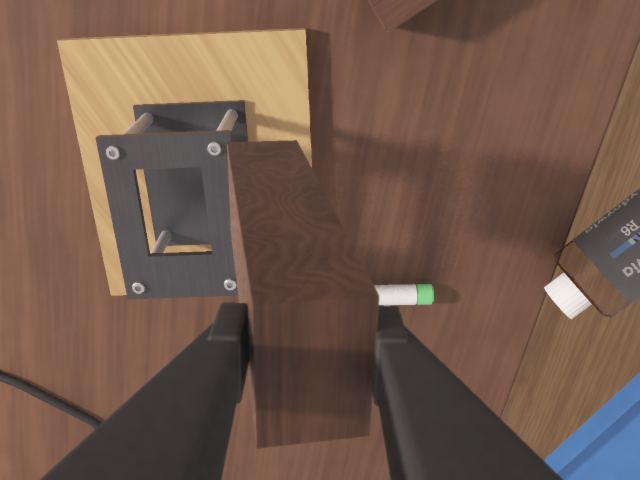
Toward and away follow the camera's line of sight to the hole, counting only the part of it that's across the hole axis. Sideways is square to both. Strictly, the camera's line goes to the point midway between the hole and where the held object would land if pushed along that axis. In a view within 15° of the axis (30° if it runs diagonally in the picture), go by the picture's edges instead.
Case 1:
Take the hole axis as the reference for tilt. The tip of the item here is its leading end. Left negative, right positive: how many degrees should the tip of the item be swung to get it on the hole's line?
9°

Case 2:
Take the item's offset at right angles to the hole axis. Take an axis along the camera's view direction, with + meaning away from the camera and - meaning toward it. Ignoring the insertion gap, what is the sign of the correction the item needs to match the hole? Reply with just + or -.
+

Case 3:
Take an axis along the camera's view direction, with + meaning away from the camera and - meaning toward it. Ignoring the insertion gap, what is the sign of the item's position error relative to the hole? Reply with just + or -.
-

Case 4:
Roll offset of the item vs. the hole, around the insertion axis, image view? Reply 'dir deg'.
cw 3

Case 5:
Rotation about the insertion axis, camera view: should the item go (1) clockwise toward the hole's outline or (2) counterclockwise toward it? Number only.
2

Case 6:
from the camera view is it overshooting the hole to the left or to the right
to the right
